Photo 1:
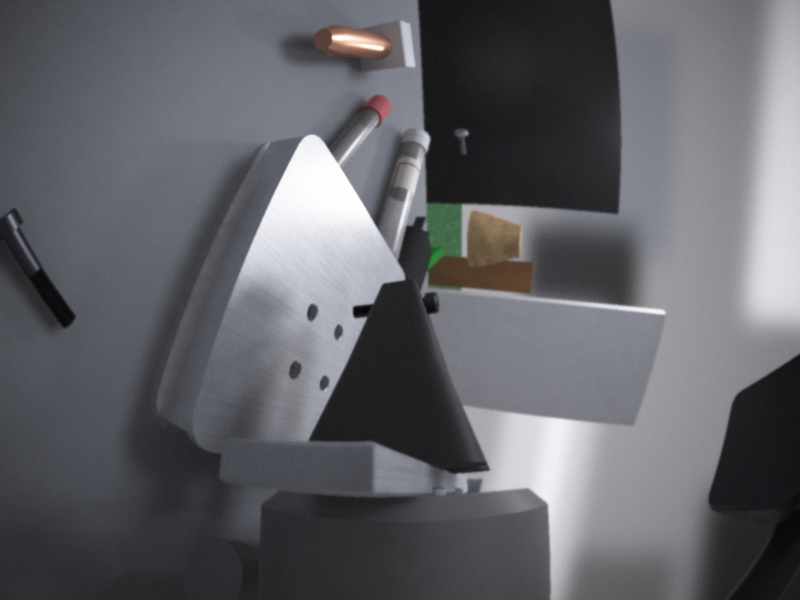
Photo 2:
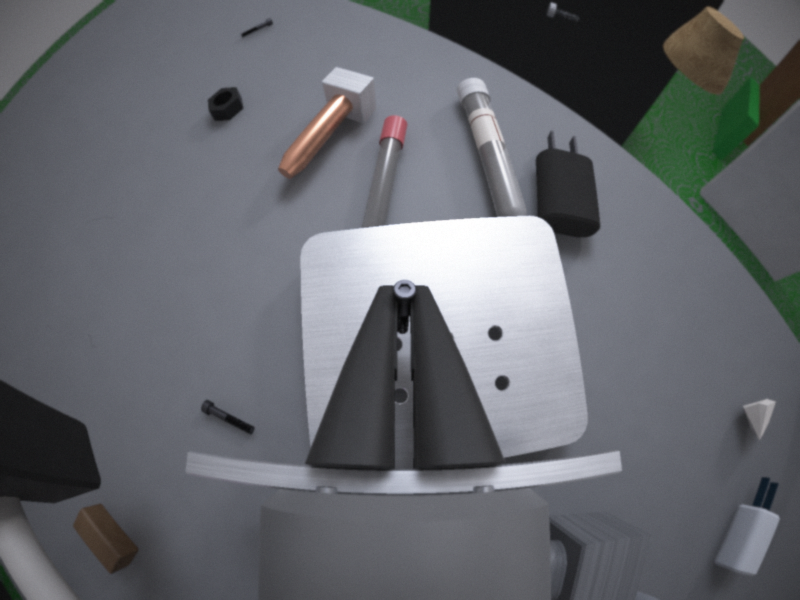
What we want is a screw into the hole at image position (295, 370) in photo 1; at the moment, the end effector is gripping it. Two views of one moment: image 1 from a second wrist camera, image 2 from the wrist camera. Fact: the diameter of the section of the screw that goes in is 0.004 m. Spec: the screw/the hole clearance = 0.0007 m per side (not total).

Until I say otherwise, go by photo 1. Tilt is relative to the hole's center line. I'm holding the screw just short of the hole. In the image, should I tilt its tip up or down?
Up

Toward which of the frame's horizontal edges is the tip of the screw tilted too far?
Toward the bottom edge

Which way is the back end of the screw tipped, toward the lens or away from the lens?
Away from the lens

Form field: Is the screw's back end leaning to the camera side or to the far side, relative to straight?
The back end leans 6° to the far side.

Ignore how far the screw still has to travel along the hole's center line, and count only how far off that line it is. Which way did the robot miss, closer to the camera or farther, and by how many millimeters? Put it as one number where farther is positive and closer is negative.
+7.5 mm

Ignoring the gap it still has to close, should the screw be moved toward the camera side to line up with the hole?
Yes

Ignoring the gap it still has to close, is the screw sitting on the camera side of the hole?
No

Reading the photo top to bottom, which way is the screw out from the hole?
Toward the top

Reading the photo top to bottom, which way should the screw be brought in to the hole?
Toward the bottom
